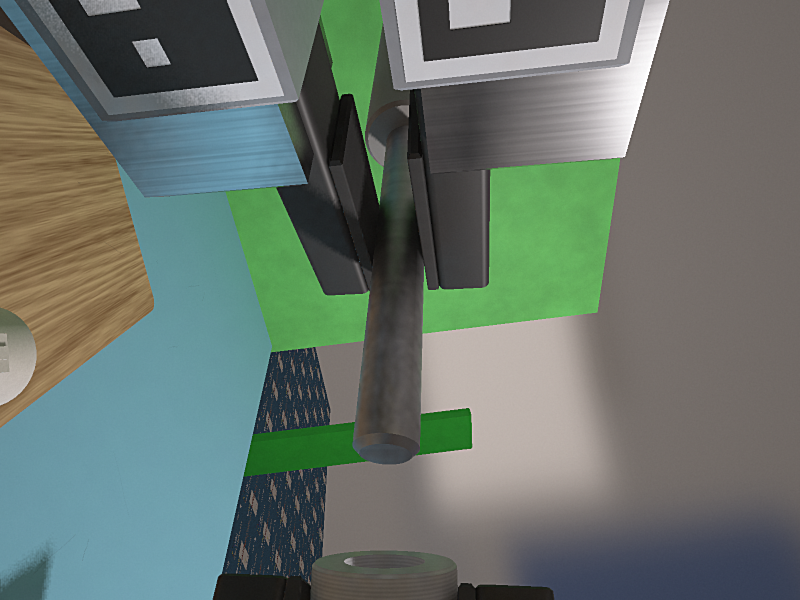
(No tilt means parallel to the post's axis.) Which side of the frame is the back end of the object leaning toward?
Right
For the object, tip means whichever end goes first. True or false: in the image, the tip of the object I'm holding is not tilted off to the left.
False
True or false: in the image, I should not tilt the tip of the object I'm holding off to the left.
True
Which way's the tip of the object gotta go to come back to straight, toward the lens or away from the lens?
Away
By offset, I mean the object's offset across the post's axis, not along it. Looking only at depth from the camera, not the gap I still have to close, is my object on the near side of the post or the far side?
It's on the far side.
